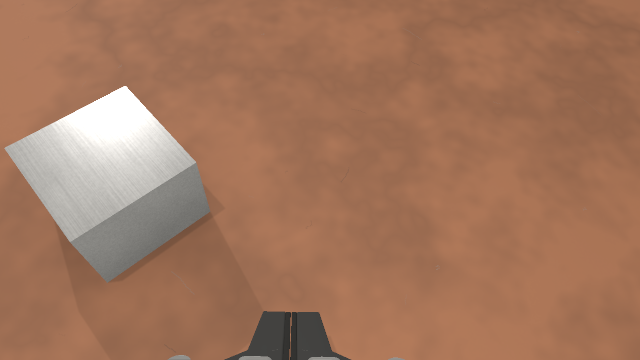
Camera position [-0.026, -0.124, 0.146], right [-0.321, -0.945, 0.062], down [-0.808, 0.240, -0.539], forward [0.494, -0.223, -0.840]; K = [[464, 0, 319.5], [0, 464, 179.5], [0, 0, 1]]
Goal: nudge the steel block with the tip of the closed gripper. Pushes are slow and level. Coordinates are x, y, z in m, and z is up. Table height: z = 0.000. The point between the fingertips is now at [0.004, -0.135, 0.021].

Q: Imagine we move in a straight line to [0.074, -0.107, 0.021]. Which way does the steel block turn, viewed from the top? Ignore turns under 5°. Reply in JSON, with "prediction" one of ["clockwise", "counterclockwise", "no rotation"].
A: {"prediction": "counterclockwise"}

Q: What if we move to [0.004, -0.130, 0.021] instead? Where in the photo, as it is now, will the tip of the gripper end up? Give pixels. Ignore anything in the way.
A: [273, 341]
